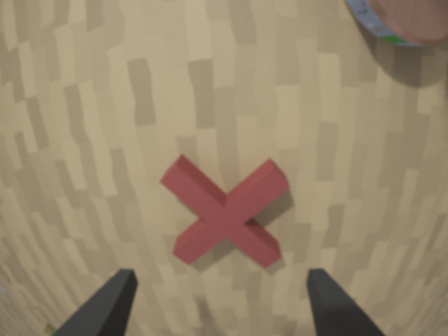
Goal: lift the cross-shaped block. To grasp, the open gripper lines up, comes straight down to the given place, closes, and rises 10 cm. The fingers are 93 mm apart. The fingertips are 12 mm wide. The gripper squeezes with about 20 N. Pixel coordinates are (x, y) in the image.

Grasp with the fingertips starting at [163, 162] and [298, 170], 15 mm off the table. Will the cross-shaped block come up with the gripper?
No.
